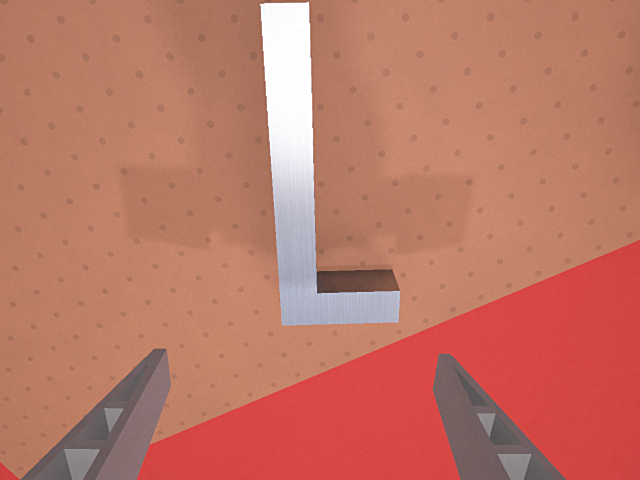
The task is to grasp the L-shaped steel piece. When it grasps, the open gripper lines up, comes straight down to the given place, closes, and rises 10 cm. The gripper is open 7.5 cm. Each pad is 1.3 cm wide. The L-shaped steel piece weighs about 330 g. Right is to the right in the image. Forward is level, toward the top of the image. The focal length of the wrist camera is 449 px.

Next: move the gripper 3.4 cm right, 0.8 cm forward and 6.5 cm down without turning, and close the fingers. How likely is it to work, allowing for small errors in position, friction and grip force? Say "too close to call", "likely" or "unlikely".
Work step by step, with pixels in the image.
Open fingertips: (297, 245) and (480, 249)
Their height above the table: 0.8 cm
Way in: a finger hits the L-shaped steel piece at (287, 241).
Answer: unlikely
